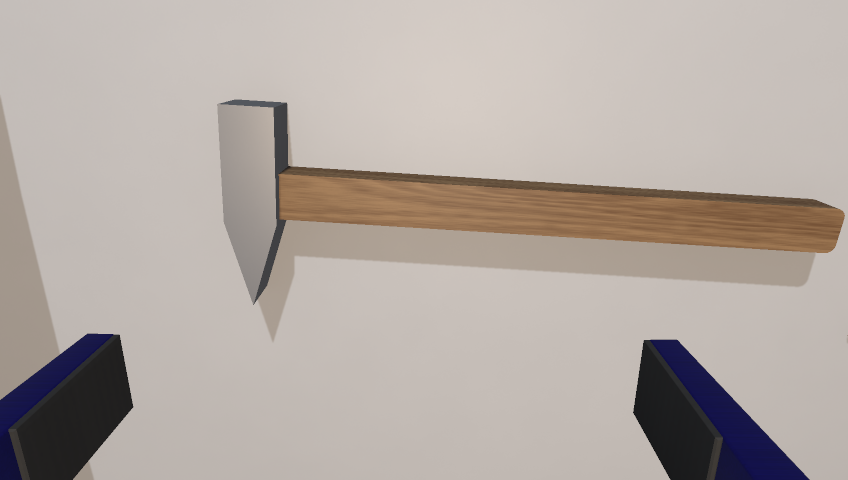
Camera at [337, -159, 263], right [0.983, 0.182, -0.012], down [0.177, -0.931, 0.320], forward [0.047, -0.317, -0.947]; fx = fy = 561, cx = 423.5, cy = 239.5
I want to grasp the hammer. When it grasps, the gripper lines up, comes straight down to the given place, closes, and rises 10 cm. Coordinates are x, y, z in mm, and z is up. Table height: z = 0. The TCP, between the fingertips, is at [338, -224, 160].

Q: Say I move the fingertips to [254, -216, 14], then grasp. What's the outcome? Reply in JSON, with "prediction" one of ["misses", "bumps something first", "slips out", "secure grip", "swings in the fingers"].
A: {"prediction": "secure grip"}

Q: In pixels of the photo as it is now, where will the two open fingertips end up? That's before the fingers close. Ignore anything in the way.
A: [105, 147] and [346, 149]

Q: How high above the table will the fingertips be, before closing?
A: 14 mm

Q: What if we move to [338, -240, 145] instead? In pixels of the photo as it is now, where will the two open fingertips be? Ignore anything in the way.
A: [157, 392] and [597, 397]

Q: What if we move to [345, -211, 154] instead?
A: [173, 307] and [678, 312]

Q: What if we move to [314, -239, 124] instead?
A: [104, 330] and [491, 334]
